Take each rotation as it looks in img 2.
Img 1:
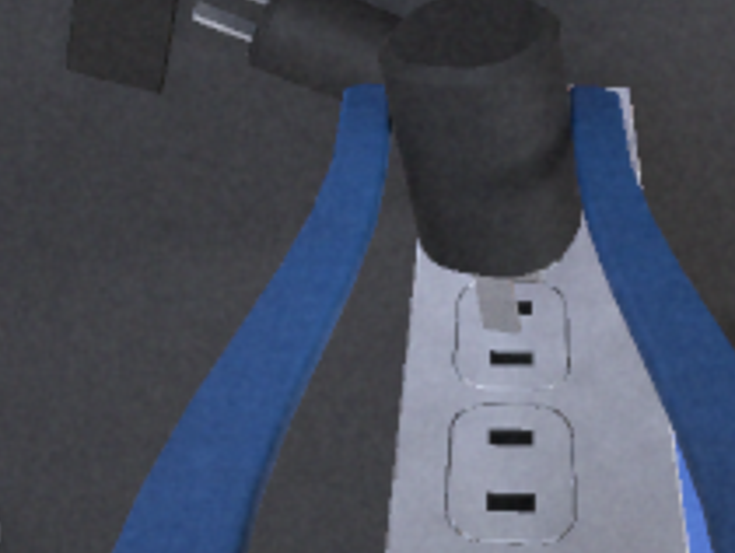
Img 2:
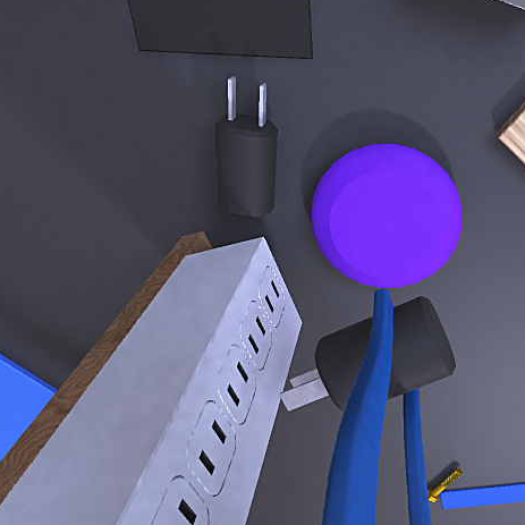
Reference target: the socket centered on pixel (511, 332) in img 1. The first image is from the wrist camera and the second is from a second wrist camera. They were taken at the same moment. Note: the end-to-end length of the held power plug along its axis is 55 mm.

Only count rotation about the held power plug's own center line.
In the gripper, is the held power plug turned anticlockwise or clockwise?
clockwise

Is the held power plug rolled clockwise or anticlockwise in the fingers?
clockwise

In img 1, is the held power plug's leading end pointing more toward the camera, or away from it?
away

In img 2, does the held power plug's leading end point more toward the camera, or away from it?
away
